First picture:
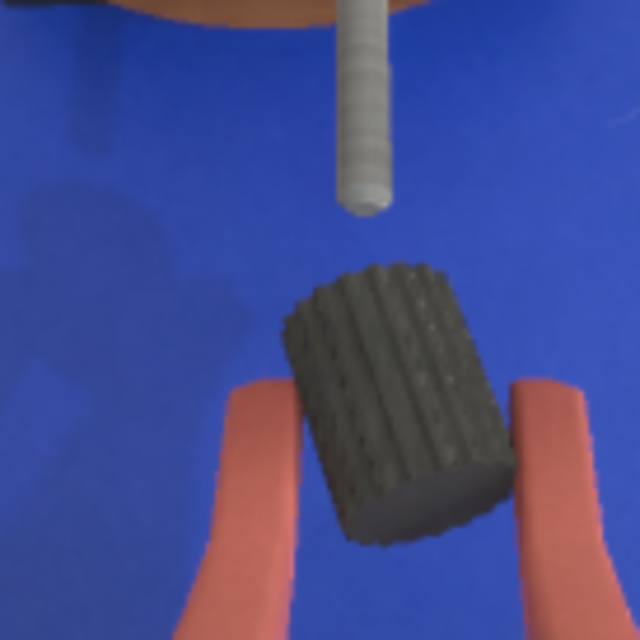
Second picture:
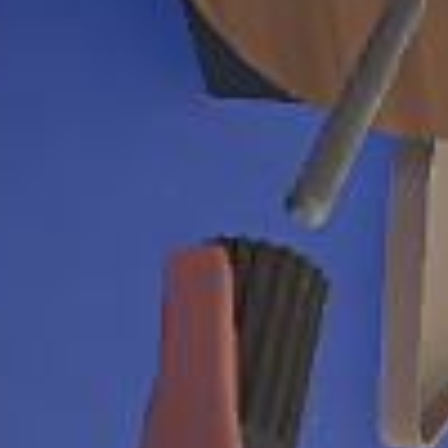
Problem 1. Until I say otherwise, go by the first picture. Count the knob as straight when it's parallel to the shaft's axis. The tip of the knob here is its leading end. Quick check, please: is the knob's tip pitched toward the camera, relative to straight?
No

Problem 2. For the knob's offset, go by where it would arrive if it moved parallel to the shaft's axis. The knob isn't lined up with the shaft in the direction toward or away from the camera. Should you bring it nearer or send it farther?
Nearer

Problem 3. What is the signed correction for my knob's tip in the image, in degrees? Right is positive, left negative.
16°

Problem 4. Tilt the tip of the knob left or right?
Right
